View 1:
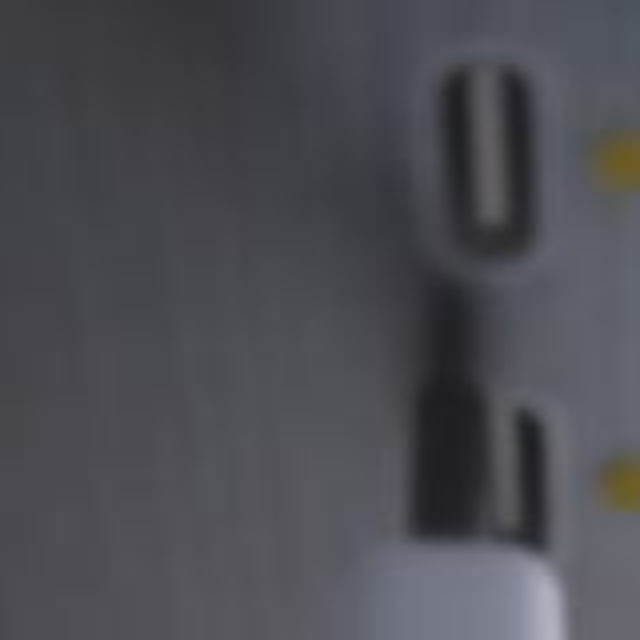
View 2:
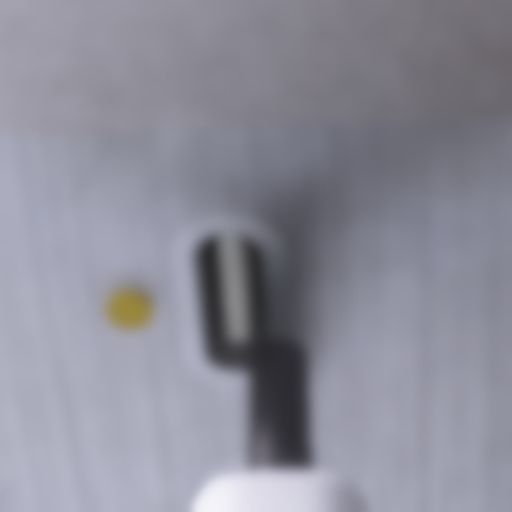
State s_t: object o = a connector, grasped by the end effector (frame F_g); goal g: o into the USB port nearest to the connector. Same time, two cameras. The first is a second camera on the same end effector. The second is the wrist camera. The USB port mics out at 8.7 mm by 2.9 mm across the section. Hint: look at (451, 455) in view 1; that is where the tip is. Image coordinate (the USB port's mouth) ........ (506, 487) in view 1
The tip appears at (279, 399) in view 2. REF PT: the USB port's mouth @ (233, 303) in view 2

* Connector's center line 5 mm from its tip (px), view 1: (448, 588)
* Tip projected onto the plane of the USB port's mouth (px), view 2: (279, 364)
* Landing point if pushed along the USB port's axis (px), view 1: (450, 412)
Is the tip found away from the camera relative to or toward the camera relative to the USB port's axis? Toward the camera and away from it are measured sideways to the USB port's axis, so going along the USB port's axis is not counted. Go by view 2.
Away
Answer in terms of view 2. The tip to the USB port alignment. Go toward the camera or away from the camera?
Toward
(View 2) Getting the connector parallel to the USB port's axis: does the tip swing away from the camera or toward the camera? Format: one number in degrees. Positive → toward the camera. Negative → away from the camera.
0.0
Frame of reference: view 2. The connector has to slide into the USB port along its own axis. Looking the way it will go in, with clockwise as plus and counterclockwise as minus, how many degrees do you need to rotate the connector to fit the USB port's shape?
-2.8°
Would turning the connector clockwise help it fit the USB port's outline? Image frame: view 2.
No.
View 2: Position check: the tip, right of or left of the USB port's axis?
Right
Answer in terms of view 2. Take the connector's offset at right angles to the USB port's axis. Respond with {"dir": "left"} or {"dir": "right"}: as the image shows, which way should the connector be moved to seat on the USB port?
{"dir": "left"}
